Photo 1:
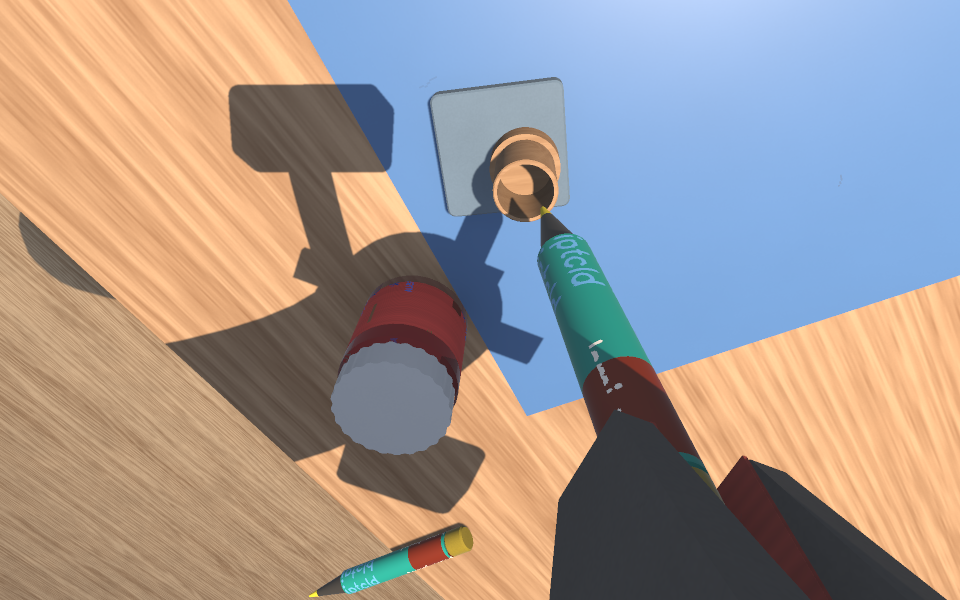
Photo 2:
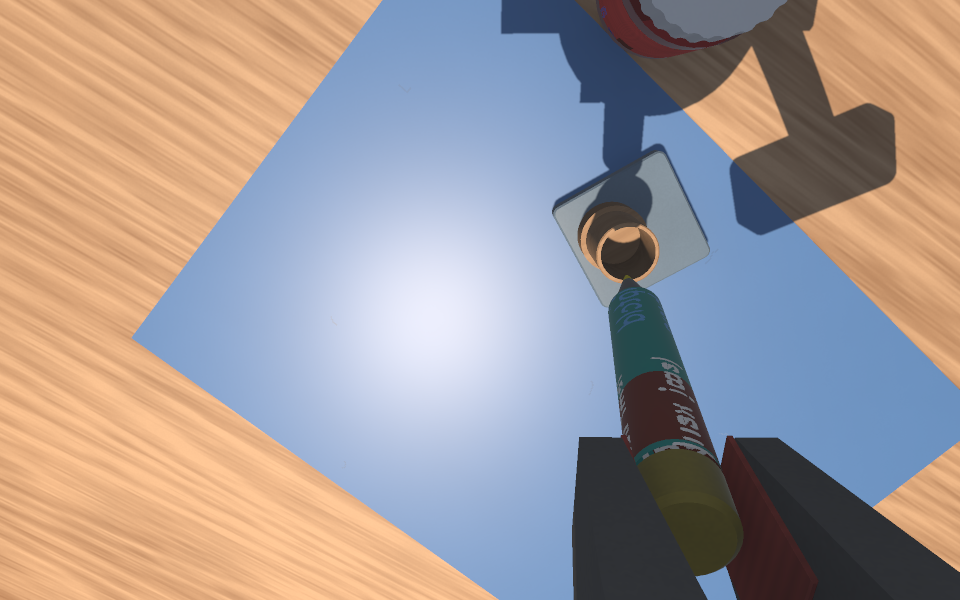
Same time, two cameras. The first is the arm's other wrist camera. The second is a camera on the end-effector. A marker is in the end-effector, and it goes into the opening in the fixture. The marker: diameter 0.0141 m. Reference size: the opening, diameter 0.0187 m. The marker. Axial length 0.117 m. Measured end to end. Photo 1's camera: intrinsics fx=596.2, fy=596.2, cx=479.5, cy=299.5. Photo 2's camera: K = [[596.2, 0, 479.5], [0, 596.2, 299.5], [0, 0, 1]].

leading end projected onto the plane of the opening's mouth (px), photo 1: (541, 188)
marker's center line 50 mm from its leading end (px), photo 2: (641, 339)
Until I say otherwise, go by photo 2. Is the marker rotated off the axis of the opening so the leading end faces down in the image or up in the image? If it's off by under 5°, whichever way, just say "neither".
neither
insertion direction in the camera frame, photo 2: [0.01, -0.31, 0.95]
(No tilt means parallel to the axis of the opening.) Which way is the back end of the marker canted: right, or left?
It's canted left.
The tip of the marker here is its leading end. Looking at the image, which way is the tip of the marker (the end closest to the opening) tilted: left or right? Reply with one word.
right
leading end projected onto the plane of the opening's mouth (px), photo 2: (615, 263)
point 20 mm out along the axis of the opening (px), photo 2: (642, 269)
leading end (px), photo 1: (542, 208)
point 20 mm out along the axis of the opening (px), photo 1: (526, 216)
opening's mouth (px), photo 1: (525, 192)
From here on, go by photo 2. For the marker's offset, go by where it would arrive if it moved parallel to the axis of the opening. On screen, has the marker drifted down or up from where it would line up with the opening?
Down
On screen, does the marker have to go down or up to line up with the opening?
Up
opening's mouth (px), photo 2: (628, 253)
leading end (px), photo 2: (626, 277)
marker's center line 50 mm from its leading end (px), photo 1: (581, 297)
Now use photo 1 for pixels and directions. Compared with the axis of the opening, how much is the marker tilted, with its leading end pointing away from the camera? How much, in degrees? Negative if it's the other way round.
-3
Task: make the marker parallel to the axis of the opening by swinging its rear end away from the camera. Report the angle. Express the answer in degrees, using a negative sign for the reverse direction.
-3
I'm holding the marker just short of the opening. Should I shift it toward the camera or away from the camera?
I should shift it away from the camera.
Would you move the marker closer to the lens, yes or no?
No
